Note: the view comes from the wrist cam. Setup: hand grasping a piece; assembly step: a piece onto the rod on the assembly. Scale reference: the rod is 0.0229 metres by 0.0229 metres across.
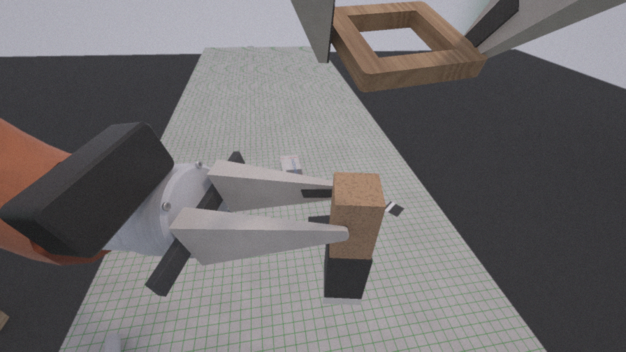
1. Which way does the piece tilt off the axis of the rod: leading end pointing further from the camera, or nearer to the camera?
further
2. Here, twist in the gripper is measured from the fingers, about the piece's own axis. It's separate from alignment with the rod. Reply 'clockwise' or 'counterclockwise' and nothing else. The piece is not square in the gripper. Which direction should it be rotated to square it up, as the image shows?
clockwise
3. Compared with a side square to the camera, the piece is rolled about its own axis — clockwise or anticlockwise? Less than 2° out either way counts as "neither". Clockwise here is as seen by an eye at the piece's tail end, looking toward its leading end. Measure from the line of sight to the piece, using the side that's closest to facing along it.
anticlockwise
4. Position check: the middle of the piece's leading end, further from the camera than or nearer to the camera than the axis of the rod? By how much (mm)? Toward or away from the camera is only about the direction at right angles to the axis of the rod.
nearer, 2.2 mm
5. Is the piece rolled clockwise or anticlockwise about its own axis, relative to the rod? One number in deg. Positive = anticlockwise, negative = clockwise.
18
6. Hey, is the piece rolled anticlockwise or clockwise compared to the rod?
anticlockwise
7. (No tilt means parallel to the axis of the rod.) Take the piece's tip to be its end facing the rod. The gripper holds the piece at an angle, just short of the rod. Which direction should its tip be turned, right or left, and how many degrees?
Right, 5 degrees
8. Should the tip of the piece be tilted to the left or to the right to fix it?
The tip should be tilted to the right.
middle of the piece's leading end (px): (393, 49)
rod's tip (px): (358, 188)
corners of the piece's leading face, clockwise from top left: (320, 25), (417, 17), (479, 77), (360, 93)
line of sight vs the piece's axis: 63°
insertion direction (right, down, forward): [-0.02, 0.75, 0.66]
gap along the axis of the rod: 64.2 mm
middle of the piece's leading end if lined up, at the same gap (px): (383, 46)
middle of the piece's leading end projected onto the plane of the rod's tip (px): (364, 192)
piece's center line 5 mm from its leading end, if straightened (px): (397, 32)
